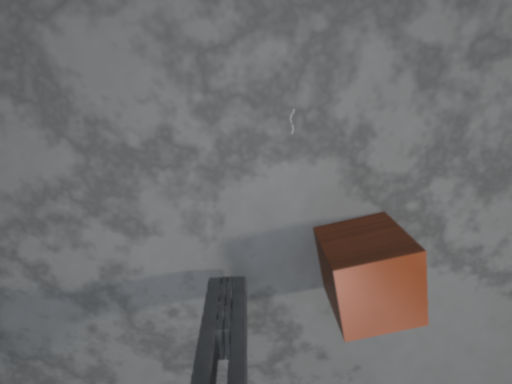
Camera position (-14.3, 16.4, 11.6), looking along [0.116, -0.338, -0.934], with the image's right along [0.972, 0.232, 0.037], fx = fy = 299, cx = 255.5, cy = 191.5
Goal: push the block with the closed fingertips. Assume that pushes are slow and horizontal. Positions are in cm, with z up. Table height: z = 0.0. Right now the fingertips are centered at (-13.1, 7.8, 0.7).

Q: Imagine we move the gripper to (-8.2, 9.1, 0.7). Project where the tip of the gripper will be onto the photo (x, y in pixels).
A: (344, 283)

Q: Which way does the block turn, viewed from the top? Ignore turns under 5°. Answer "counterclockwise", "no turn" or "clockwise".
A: counterclockwise
